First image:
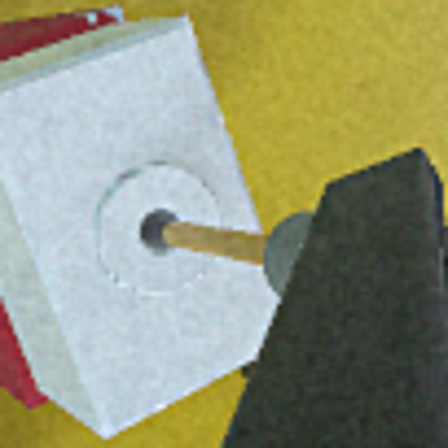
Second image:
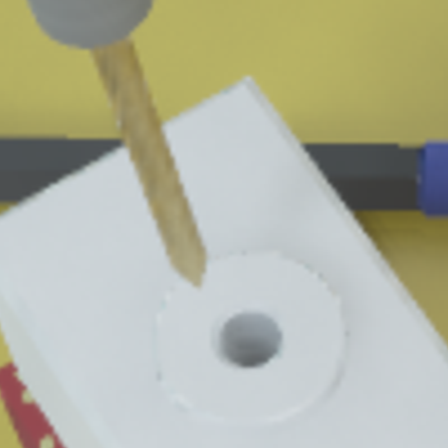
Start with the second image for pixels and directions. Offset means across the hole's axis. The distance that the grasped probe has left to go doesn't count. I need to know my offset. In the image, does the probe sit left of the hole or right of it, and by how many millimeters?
Left of it, 3.3 mm
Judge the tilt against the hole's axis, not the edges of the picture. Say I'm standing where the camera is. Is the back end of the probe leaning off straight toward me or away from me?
Away
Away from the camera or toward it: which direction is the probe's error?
Away from the camera.
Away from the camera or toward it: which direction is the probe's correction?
Toward the camera.
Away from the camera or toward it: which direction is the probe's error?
Away from the camera.
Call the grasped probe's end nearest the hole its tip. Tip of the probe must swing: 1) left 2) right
1
